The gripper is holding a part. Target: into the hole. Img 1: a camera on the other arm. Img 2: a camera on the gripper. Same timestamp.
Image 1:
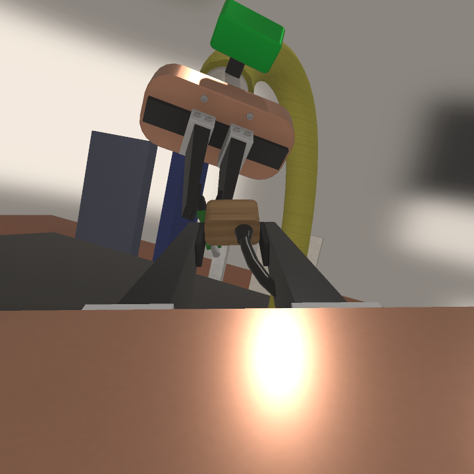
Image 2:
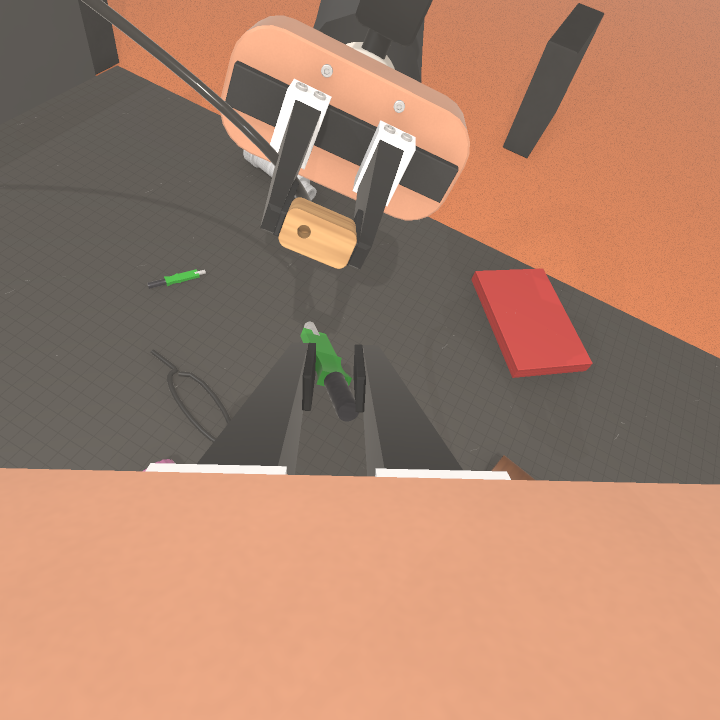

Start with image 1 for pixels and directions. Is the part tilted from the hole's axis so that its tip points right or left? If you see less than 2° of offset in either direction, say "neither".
Right
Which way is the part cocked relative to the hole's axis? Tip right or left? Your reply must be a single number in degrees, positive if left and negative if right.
-13.2
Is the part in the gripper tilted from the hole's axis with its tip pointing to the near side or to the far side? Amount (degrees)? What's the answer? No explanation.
4.8° to the far side
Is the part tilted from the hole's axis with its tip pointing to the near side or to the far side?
Far side
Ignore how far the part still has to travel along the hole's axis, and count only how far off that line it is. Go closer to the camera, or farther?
Closer.
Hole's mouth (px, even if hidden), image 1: x=242, y=210
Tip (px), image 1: x=216, y=255
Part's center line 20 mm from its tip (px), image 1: x=209, y=229
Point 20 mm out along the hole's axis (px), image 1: x=241, y=189
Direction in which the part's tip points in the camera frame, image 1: [0.24, 0.63, -0.74]
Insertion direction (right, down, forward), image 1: [0.01, 0.58, -0.82]
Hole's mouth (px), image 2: x=303, y=231
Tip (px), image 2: x=309, y=326
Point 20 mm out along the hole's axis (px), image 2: x=298, y=251
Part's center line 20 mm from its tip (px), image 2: x=322, y=355
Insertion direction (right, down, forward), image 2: [-0.03, -0.47, 0.88]
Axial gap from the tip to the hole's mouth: 2.7 mm
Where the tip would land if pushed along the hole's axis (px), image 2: x=309, y=323
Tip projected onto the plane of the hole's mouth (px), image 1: x=216, y=258
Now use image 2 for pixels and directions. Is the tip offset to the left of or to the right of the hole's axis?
Right
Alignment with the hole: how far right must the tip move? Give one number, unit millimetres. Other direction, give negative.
-6.7
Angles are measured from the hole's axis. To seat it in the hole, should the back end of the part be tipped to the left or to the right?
left
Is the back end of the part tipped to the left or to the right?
right
